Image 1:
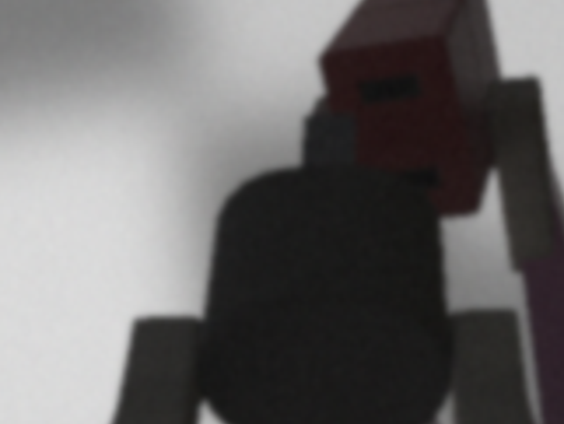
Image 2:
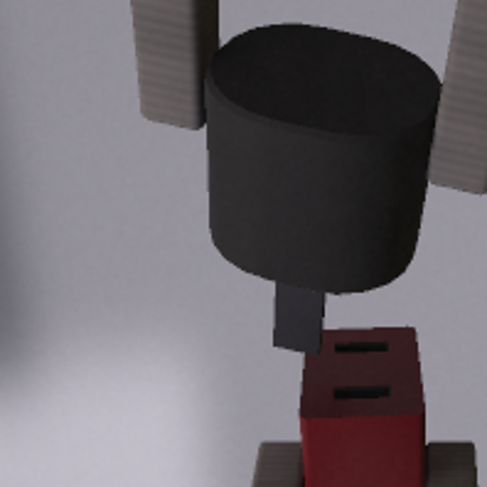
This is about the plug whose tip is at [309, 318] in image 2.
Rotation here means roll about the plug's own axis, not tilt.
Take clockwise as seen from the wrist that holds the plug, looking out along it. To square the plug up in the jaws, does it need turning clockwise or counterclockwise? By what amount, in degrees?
0°
